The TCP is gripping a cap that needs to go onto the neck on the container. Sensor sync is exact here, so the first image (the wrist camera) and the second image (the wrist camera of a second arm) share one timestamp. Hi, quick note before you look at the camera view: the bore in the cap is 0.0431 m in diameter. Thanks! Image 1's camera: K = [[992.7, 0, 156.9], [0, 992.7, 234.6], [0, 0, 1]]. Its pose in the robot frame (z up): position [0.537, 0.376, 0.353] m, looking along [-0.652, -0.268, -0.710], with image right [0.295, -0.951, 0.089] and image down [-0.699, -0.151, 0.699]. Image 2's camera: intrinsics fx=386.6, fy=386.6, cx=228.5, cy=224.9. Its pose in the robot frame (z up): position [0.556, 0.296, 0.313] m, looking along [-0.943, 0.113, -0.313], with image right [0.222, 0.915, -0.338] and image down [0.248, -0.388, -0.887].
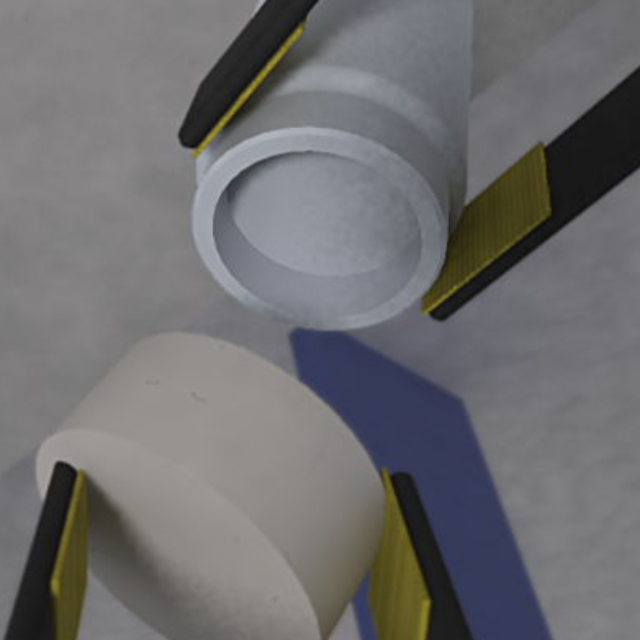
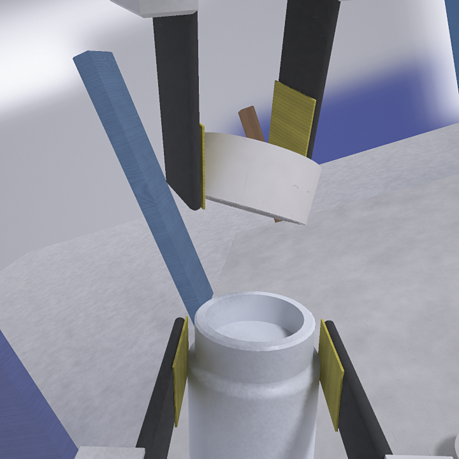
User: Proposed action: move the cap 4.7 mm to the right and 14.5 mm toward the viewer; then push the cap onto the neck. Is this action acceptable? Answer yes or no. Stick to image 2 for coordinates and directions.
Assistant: No. Tilt the cap's rear end 14° to the left and 14° toward the viewer, pivoting on its leading end. Then make that move, and slide it straight on.

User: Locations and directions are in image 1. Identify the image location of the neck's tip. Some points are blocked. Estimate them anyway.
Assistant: [314, 239]

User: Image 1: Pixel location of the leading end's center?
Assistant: [244, 454]

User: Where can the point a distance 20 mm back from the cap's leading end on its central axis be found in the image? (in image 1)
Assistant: [169, 556]

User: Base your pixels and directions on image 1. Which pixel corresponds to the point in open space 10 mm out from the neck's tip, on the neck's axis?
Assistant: [305, 277]

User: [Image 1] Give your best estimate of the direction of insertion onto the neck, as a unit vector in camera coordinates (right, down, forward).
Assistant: [0.25, -0.60, 0.76]

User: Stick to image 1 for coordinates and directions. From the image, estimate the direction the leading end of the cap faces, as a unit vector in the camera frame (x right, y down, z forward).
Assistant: [0.57, -0.55, 0.61]

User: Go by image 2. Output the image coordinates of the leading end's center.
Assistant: [243, 208]

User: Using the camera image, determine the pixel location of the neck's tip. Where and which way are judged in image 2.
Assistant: [254, 315]

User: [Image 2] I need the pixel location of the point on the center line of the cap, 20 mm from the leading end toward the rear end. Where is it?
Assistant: [258, 155]

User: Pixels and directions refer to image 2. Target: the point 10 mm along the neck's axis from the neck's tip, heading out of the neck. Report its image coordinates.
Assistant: [255, 288]

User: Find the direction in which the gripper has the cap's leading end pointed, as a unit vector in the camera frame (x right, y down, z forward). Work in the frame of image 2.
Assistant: [-0.27, 0.96, 0.03]

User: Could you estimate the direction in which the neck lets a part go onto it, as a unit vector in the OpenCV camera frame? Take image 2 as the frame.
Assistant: [-0.01, 0.97, 0.25]

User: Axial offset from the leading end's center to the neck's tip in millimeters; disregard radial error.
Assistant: 34.9 mm

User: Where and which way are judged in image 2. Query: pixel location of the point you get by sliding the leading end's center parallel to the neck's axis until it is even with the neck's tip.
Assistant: [242, 296]

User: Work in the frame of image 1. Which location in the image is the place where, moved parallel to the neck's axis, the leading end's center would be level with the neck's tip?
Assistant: [282, 301]

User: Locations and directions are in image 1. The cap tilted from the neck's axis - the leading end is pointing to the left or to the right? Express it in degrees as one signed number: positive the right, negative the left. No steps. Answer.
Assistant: 19

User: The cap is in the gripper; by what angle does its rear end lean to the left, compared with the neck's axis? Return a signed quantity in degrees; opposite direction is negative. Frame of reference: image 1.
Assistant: 19
